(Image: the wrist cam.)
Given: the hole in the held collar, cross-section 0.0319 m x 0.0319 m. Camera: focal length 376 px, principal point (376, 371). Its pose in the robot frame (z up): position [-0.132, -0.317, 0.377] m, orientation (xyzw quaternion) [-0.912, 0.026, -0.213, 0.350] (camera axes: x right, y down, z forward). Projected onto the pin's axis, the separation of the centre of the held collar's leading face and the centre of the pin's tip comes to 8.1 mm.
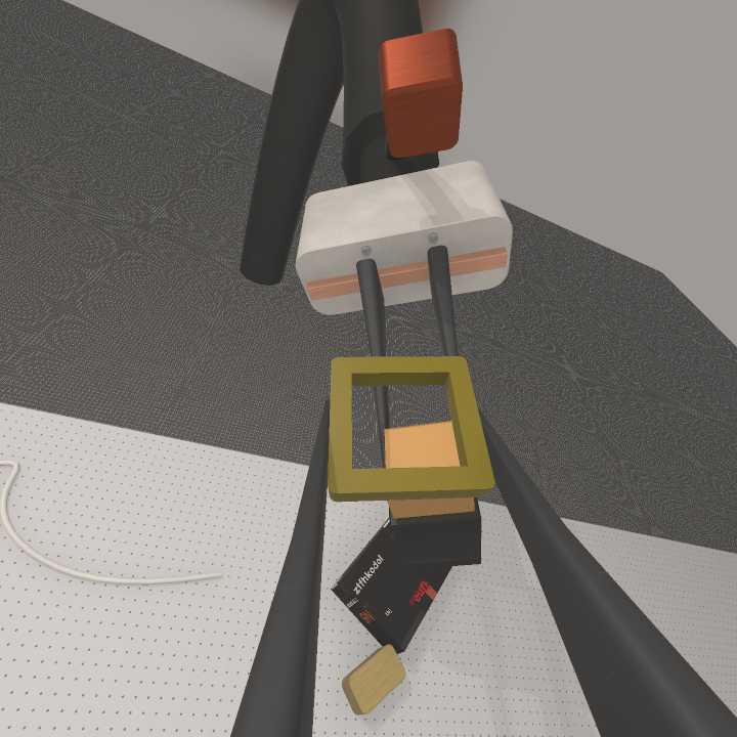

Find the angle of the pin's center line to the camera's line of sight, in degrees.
30.4°

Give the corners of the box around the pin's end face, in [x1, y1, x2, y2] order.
[389, 421, 466, 491]

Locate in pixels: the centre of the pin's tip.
(424, 454)

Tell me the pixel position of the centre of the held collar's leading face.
(402, 427)

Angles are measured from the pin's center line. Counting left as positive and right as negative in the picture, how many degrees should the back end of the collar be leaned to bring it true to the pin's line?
12.7°

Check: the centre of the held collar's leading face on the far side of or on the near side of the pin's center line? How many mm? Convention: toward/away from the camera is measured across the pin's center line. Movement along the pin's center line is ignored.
Far side, 6.2 mm

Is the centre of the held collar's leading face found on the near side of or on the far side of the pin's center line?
Far side

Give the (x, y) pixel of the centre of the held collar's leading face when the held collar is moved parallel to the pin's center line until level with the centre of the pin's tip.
(406, 441)

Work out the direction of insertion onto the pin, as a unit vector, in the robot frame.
[0.53, -0.09, -0.84]

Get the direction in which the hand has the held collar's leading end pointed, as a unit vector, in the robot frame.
[0.34, 0.08, -0.94]

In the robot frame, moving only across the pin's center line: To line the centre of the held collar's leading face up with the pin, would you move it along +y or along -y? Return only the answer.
-y

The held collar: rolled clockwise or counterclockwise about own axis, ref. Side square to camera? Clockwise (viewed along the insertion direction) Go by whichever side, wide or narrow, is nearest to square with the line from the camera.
Counterclockwise

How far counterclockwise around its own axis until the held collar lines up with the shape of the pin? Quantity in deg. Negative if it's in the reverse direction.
-1.3

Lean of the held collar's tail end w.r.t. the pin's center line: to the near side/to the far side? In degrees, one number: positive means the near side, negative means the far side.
9.0

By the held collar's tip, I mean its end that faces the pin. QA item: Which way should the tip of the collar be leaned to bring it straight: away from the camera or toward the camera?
The tip should be leaned 9.0° toward the camera.

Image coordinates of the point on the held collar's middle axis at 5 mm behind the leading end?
(404, 420)

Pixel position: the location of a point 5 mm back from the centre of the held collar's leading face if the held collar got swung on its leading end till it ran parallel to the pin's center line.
(400, 418)

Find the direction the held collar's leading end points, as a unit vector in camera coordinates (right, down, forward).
[-0.05, 0.58, 0.81]

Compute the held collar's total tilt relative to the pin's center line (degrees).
15.5°
